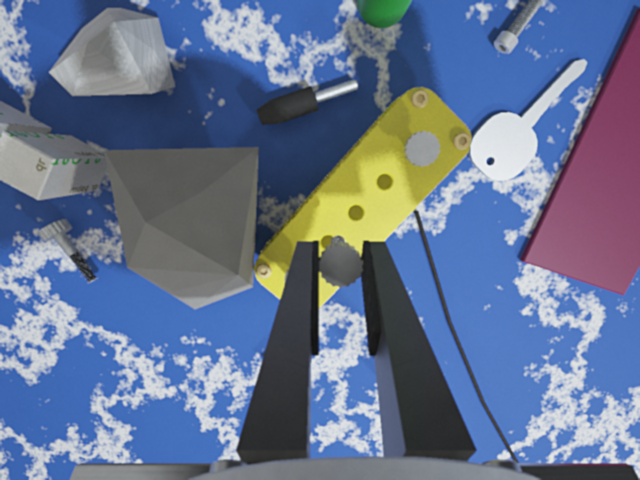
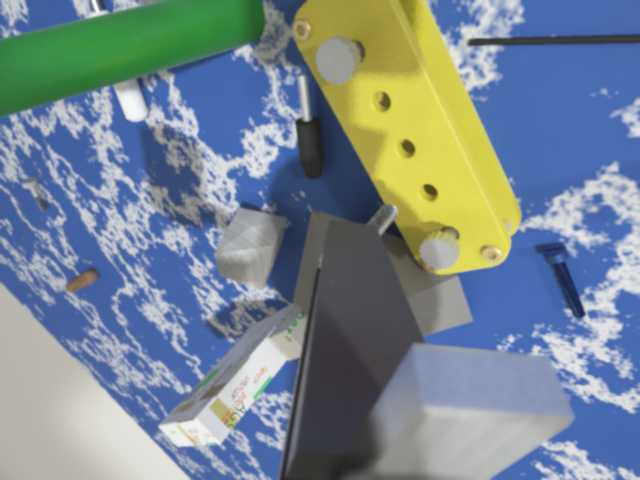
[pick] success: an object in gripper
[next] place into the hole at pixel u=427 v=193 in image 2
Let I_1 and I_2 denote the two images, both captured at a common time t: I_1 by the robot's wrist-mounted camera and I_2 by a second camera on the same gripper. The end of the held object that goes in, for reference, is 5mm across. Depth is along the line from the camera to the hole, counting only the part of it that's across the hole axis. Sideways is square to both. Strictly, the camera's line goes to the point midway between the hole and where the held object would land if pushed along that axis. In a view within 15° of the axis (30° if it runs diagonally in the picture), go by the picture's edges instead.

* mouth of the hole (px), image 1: [328, 242]
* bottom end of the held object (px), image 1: [338, 241]
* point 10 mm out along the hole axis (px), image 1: [328, 248]
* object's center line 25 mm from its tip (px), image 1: [340, 262]
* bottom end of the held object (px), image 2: [390, 210]
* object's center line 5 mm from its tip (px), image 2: [382, 219]
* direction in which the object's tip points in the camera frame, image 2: [0.52, -0.55, 0.65]
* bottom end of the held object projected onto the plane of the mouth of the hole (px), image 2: [416, 179]
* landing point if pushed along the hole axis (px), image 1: [335, 229]
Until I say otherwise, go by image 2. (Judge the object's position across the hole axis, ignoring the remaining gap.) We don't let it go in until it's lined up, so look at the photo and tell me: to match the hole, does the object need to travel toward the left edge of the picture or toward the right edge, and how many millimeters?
Toward the right edge, 5.7 mm
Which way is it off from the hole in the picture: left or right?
Left
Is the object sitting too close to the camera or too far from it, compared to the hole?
Too close
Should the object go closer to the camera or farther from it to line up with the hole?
Farther
